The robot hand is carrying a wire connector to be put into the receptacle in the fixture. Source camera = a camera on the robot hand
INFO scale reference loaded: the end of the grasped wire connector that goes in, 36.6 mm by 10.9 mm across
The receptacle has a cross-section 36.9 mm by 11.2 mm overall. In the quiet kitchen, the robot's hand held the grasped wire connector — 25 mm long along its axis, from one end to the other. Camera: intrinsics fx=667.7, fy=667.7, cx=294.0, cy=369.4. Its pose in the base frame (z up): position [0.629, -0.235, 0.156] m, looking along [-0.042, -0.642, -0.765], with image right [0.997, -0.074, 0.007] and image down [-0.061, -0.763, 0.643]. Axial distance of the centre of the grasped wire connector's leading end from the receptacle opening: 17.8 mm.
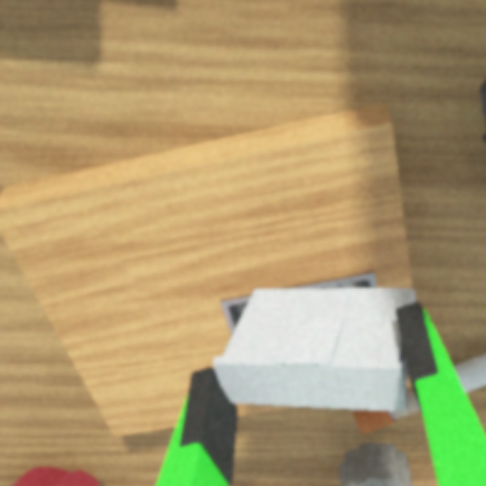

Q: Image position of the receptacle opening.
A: (301, 310)
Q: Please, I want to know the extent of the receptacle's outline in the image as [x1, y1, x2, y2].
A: [226, 278, 375, 339]
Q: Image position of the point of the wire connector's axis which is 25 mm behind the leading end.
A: (308, 385)
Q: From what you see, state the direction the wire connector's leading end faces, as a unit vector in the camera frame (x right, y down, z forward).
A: [0.24, -0.68, 0.69]
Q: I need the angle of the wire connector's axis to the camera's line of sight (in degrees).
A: 40 deg
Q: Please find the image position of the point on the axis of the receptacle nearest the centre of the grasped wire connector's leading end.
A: (303, 353)
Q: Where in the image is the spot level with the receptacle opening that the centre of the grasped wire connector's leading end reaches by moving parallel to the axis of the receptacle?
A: (330, 266)
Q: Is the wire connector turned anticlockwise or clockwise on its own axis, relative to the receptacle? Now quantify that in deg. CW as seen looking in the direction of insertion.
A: Clockwise, 2 deg
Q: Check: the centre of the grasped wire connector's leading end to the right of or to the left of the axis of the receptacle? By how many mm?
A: Right, 8 mm
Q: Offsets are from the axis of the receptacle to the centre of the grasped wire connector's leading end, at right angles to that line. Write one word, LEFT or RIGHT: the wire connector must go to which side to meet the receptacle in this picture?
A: LEFT
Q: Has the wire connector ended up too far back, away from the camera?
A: No
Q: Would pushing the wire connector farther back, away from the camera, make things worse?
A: No
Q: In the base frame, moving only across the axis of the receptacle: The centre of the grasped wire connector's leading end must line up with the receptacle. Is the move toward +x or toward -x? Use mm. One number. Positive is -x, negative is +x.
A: +8
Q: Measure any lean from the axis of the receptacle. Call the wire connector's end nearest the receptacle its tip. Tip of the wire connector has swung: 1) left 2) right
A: 2
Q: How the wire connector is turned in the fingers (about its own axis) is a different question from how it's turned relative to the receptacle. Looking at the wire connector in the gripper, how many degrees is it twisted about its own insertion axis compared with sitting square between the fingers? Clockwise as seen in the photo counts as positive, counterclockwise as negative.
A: 11°
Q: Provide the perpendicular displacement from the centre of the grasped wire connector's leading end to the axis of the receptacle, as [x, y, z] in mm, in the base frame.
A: [-7.9, -12.5, 0.0]
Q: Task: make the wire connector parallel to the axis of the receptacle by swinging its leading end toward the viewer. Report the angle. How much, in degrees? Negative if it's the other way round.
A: -3
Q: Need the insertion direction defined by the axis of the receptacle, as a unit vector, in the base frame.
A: [0.00, 0.00, -1.00]
